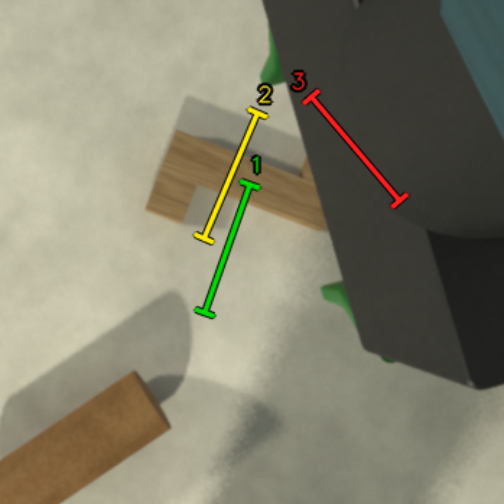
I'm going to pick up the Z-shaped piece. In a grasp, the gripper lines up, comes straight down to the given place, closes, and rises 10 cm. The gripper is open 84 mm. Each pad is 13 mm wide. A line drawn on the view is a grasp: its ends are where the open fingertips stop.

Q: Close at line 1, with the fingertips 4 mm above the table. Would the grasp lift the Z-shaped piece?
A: No.
